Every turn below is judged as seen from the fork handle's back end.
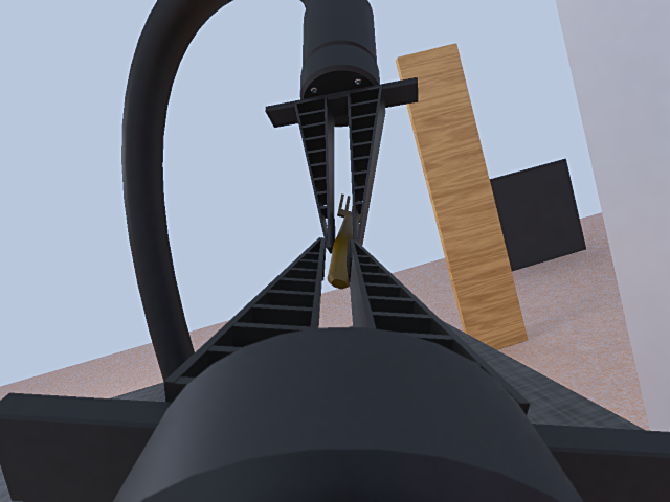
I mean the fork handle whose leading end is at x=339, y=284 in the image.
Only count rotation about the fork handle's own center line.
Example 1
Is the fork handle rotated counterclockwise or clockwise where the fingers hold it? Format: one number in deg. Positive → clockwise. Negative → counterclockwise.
-26

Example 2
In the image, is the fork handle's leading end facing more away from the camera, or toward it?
toward
